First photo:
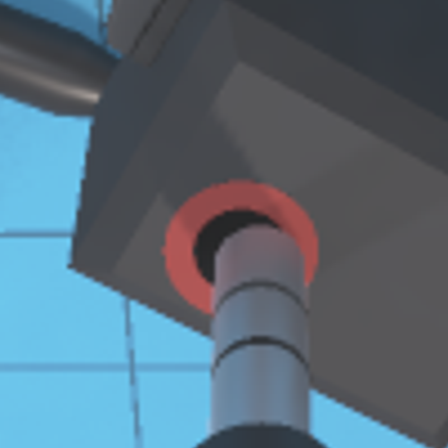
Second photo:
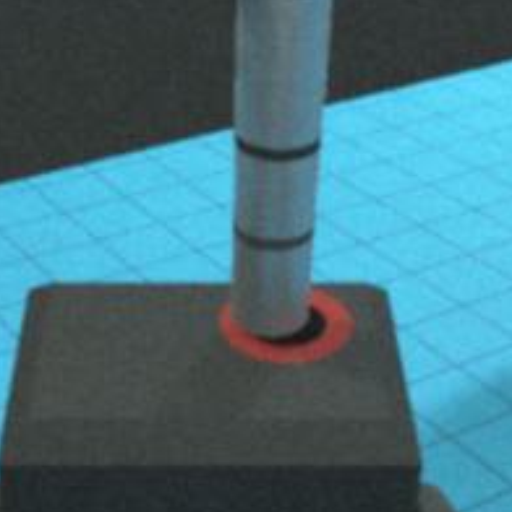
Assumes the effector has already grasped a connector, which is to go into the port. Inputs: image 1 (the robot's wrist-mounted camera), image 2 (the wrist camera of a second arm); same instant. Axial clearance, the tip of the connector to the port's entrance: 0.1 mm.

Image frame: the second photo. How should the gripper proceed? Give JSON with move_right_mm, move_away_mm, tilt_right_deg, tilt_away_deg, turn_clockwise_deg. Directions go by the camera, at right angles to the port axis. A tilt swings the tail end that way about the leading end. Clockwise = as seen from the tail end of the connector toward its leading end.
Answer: {"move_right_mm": 1.4, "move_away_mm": 0.3, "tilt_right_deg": 0, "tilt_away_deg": 0, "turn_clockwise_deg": 0}
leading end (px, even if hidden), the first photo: (259,260)
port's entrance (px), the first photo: (241,252)
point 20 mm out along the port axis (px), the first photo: (239,399)
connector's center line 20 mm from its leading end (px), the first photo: (260,408)
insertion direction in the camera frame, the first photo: [0.00, -0.58, 0.81]
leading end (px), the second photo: (269,322)
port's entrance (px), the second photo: (286,322)
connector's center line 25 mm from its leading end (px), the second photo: (283,28)
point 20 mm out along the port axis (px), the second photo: (299,97)
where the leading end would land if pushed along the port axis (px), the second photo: (269,323)
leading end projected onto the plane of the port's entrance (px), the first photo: (259,259)
